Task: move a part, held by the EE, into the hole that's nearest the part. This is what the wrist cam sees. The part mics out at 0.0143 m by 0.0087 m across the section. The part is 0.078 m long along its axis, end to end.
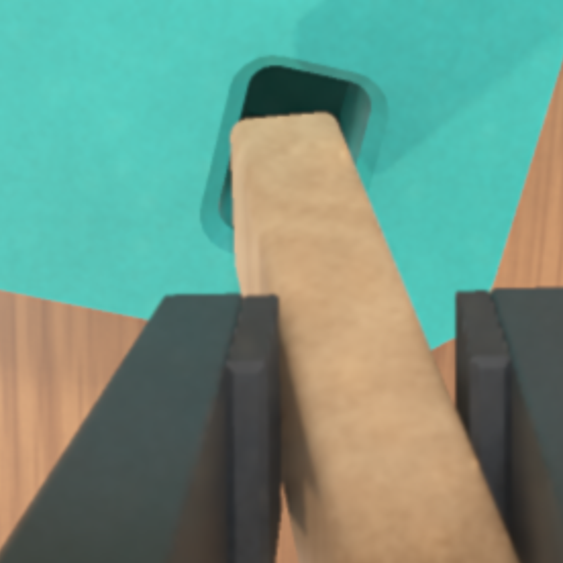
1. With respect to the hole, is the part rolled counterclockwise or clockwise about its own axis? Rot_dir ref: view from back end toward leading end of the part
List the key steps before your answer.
Across its leading end, its midline runs from [239, 197] to [330, 188]
Matched to the hole, that would run from [240, 186] to [329, 199]
So it's rolled about 14° counterclockwise
Answer: Counterclockwise
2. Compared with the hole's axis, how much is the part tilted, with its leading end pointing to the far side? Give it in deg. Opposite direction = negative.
2
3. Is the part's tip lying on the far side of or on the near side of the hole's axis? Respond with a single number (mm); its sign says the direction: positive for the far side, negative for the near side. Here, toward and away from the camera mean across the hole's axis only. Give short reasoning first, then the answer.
Leading end at [285, 193], hole at [293, 164]
Gap along the axis ≈ 7.8 mm
Pushed straight in, it lands at [289, 152]
Its miss has a component of 12.0 px to the near side
Scale that way ≈ 10.39 px/mm
Offset = 12.0 / 10.39 = 1.2 mm
Answer: -1.2
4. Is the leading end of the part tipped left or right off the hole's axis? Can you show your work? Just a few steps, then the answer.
Leading end at [285, 193]
30 mm back along its center line: [346, 394]
If it were straight, that would be at [266, 407]
The difference has a component of 78.9 px right
At about 15.53 px/mm, that's 78.9 / 15.53 = 5.1 mm
Its back end leans asin(5.1 / 30) = 10° that way, so its leading end points left
Answer: Left
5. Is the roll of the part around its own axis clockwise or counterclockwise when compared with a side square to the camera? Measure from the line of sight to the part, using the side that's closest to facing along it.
Clockwise
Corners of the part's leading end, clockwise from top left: [236, 123], [329, 116], [332, 259], [241, 269]
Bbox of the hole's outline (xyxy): [211, 65, 377, 259]
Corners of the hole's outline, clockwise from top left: [252, 65], [377, 93], [332, 259], [211, 234]
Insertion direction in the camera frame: [-0.05, -0.31, 0.95]
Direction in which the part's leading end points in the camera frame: [-0.22, -0.29, 0.93]
